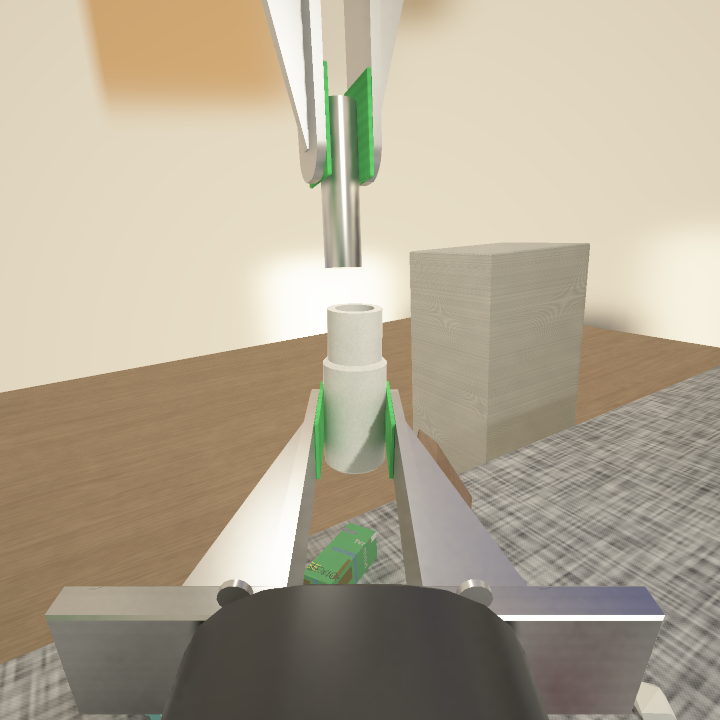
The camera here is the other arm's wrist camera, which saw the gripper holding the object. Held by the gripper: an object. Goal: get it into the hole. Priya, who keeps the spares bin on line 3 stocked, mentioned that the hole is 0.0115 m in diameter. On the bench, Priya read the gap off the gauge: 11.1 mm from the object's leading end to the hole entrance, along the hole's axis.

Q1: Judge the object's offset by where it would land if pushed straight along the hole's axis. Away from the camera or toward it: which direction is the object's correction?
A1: Toward the camera.

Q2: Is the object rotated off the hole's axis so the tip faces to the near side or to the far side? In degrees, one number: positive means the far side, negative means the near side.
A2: -8

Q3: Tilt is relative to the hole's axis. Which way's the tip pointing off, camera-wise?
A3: Toward the camera.

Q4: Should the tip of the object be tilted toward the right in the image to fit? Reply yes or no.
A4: no

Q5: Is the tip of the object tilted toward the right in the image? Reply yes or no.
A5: yes

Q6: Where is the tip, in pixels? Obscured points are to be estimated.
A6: (343, 267)

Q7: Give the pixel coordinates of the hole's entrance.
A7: (354, 307)

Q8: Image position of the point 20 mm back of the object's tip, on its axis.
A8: (340, 196)

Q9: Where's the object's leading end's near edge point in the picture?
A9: (343, 267)

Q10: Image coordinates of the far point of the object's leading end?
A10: (343, 268)

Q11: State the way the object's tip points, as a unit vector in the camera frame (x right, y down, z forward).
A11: [0.04, 0.99, 0.16]

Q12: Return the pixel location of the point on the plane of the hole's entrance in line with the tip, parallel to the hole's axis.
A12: (343, 305)

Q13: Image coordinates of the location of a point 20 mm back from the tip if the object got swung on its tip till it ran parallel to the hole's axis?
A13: (342, 195)
